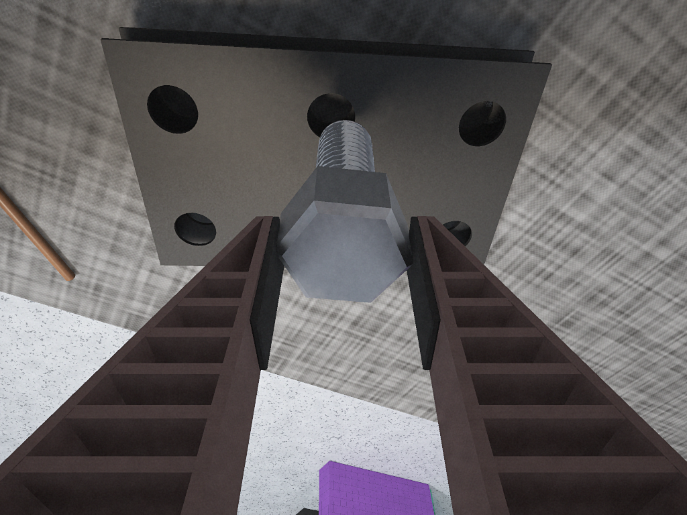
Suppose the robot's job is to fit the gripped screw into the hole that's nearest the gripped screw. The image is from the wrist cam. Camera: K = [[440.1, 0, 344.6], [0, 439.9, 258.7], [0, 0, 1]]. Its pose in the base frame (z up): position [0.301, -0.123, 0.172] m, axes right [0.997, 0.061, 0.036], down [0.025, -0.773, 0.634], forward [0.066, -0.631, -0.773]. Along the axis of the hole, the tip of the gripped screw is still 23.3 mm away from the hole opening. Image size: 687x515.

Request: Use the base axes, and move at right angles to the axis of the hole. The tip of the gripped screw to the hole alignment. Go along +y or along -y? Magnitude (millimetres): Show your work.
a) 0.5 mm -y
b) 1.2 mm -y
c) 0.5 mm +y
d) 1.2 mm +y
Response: Move right ≈ -3.9 mm, along [0.99, 0.10, 0.00]
Move to the far side ≈ 0.8 mm, along [0.10, -0.99, 0.00]
y: -3.9 × 0.1 + 0.8 × -0.99 = -1.2 mm
So: b
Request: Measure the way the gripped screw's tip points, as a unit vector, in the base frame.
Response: [0.04, 0.00, -1.00]
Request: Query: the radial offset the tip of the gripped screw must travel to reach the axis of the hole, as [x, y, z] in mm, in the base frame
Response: [-3.8, -1.2, 0.0]
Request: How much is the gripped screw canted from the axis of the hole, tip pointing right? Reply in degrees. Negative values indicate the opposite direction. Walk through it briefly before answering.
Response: Tip at (345,144)
50 mm back along its center line: (345,249)
If it were straight, that would be at (353,249)
The difference has a component of 8.7 px left
At about 4.84 px/mm, that's 8.7 / 4.84 = 1.8 mm
Its rear end leans asin(1.8 / 50) = 2° that way, so its tip points right
So: +2
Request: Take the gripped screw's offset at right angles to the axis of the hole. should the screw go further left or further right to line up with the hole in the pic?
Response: further left
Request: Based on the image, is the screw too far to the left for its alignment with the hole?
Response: No
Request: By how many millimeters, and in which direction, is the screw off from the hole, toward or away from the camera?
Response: 0.8 mm toward the camera
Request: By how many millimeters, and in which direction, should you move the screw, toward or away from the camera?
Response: 0.8 mm away from the camera
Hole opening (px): (331,117)
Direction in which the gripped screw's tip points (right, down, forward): [0.00, -0.63, 0.77]
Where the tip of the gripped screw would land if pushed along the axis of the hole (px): (342,114)
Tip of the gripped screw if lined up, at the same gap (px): (332,147)
